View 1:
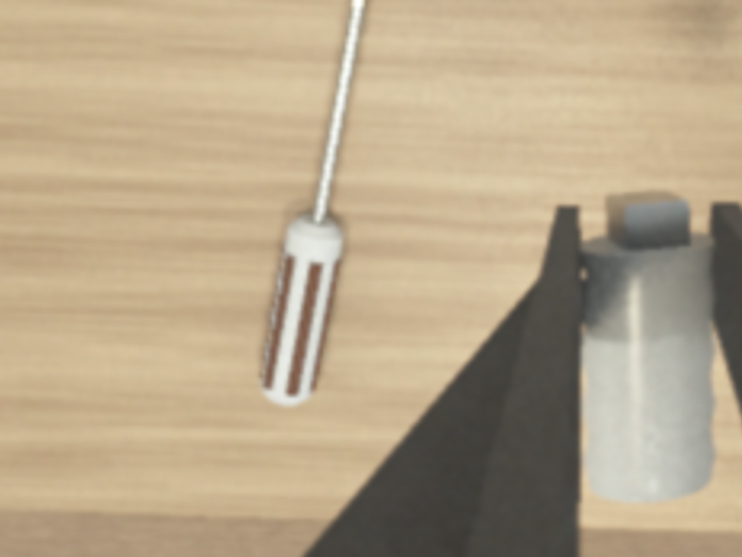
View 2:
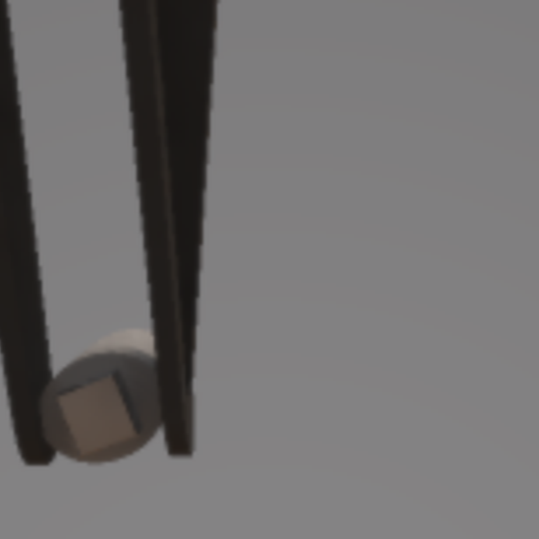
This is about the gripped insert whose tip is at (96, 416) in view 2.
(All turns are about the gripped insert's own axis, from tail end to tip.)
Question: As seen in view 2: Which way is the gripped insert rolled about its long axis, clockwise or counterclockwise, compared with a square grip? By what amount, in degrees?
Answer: counterclockwise, 16.8°
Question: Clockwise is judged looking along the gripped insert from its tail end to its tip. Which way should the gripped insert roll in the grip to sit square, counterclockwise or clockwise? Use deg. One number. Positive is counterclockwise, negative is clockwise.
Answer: +16.8
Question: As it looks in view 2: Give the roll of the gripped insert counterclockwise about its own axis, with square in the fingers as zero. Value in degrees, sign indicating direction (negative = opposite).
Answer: +16.8
